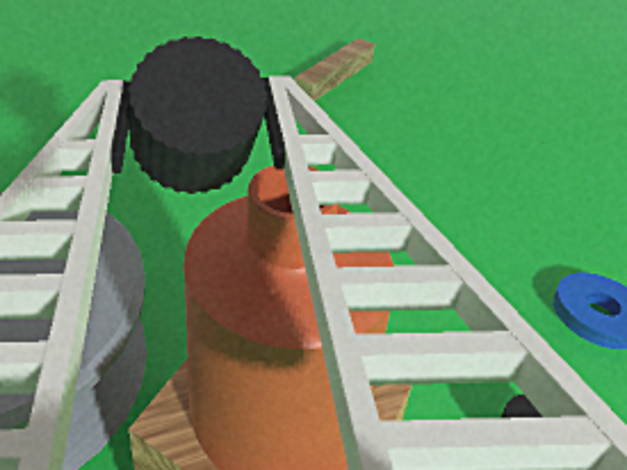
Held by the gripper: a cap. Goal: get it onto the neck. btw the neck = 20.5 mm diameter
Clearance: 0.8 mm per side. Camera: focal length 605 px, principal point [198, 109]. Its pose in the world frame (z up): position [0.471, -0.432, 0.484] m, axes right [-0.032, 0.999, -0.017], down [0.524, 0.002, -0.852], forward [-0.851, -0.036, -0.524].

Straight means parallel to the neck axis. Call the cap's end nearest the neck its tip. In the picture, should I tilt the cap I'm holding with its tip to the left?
No
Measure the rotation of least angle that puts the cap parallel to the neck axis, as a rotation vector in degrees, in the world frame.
[7, -27, 0]
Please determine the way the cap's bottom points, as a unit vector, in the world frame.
[-0.46, -0.12, -0.88]
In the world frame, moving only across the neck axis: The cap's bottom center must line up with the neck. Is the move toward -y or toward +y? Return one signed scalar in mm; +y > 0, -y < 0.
23.0
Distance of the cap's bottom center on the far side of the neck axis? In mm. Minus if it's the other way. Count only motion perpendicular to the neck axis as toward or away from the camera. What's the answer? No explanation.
0.7
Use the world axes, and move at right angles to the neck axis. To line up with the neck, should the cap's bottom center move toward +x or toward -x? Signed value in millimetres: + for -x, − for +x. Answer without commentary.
-1.8
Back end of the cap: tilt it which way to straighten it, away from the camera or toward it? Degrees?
Away from the camera, 27.0°
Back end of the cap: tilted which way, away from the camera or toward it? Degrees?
Toward the camera, 27.0°
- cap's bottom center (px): [191, 137]
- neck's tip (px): [293, 189]
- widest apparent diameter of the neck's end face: 88 px
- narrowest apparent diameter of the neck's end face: 55 px
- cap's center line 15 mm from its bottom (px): [197, 101]
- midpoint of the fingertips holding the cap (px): [196, 87]
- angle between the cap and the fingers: 62.6°
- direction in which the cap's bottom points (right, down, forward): [-0.09, 0.51, 0.85]
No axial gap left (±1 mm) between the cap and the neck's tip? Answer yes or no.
no
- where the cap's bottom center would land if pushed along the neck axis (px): [192, 183]
